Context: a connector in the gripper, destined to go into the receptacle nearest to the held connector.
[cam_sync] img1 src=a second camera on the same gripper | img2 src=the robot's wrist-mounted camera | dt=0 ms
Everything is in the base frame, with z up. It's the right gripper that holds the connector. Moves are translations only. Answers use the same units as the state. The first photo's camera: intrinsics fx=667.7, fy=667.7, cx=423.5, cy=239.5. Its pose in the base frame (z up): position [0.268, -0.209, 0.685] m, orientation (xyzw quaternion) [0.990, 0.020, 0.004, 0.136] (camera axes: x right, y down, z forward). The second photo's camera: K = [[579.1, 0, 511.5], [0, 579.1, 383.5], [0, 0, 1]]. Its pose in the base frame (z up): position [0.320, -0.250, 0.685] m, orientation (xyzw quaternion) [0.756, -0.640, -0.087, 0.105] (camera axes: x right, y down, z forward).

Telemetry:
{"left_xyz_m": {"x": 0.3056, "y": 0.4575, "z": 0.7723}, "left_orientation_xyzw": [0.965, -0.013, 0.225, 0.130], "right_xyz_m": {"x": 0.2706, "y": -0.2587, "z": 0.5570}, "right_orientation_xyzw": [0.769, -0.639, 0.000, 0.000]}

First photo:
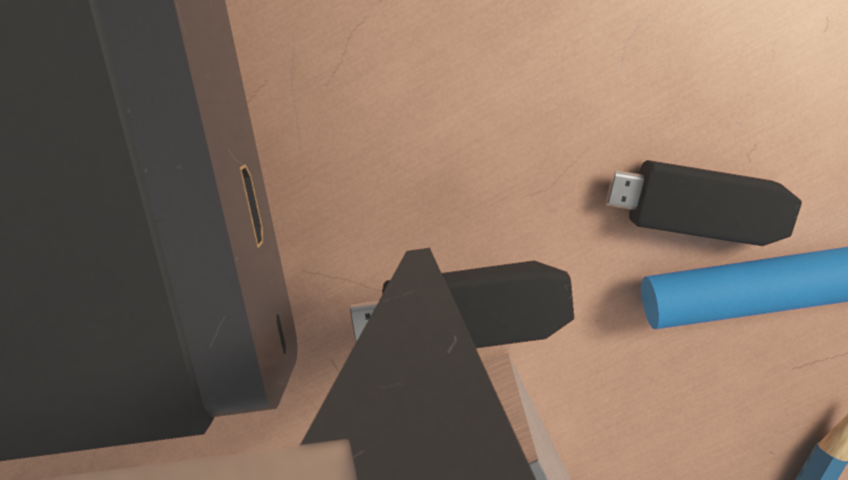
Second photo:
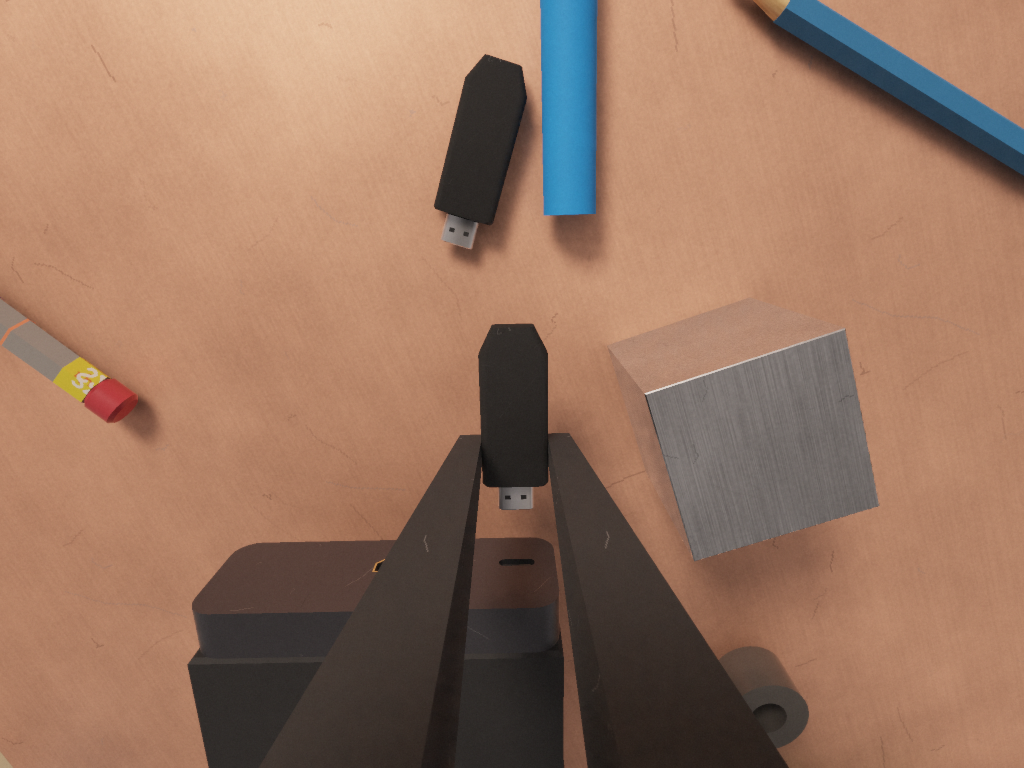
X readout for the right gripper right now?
0.2706 m
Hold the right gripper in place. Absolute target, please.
{"x": 0.2706, "y": -0.2587, "z": 0.5570}
